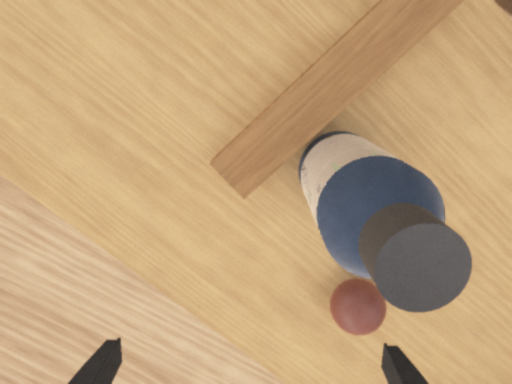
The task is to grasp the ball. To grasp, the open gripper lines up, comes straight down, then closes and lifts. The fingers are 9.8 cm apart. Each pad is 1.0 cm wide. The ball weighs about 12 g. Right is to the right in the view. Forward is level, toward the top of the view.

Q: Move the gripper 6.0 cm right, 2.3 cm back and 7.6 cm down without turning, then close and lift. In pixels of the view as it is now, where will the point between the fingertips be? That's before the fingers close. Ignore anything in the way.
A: (360, 303)

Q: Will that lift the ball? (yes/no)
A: no

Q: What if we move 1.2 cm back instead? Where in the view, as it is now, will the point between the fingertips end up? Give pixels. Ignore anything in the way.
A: (252, 379)

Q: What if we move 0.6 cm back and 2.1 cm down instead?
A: (252, 332)

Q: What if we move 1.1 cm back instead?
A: (252, 376)
